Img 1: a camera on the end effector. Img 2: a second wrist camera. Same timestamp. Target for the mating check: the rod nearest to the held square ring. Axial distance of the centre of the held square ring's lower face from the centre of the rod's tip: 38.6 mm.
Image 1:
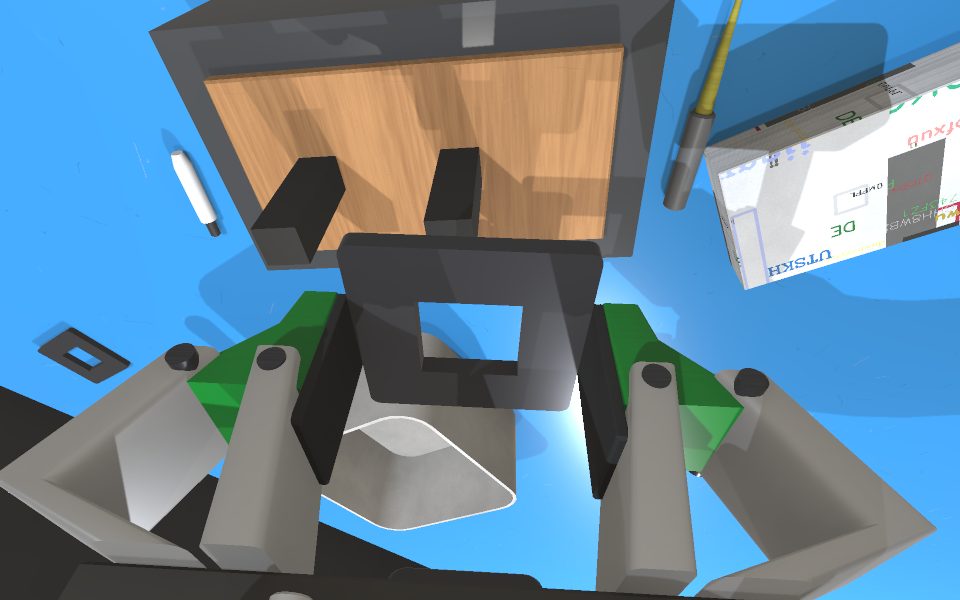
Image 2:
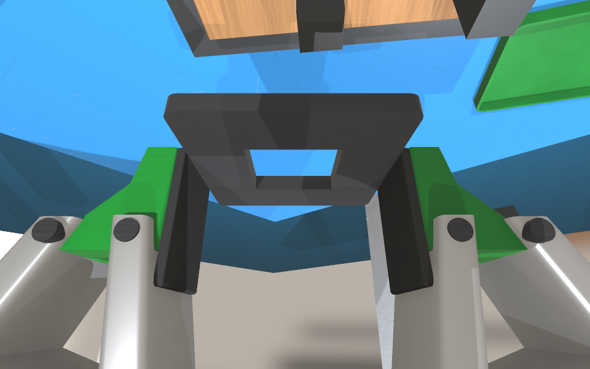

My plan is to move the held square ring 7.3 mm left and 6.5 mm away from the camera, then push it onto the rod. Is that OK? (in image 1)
Not yet. Turn the held square ring 6° counterclockwise, as seen from its tail end. Then make that move, and push it straight on.
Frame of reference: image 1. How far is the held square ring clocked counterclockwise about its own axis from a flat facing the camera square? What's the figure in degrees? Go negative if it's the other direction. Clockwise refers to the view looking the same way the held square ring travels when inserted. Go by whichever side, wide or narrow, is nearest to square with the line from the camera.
3
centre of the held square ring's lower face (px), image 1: [470, 326]
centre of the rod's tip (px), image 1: [450, 240]
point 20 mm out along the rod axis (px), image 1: [443, 287]
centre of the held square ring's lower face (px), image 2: [293, 157]
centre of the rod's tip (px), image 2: [320, 32]
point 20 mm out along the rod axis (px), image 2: [323, 85]
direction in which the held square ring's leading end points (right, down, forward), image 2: [0.00, -0.91, 0.41]
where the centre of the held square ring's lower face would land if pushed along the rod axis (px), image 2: [293, 48]
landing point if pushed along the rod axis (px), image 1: [478, 224]
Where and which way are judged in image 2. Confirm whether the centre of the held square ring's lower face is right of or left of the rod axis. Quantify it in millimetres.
left, 8.3 mm
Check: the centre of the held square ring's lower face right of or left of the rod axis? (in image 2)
left
